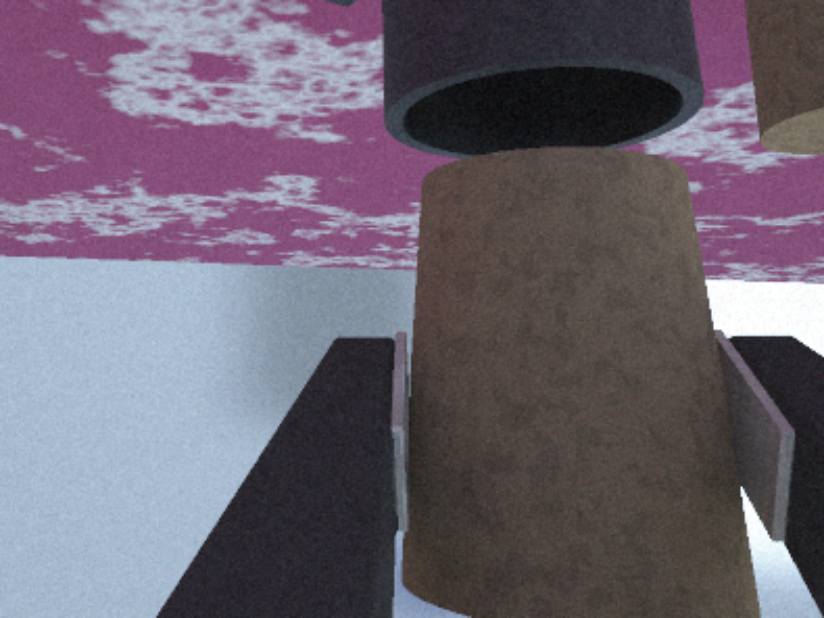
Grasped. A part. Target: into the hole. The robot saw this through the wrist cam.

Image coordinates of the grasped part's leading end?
(548, 183)
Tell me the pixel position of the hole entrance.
(537, 119)
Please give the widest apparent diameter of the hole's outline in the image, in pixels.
281 px
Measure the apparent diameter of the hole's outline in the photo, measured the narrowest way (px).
87 px
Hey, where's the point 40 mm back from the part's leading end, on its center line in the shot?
(568, 555)
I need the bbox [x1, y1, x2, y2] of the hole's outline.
[402, 66, 682, 156]
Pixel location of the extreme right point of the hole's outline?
(682, 107)
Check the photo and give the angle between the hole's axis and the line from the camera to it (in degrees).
71°
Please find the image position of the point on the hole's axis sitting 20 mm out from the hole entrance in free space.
(550, 281)
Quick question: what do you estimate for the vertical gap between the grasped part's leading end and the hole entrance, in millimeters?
9 mm
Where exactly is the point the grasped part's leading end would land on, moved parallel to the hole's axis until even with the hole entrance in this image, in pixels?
(543, 115)
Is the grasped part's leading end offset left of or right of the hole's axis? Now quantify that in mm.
Right, 1 mm
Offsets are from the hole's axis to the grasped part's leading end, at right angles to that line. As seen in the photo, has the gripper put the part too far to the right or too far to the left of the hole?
It has put it too far to the right.
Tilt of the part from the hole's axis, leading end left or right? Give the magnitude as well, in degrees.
Right, 2°
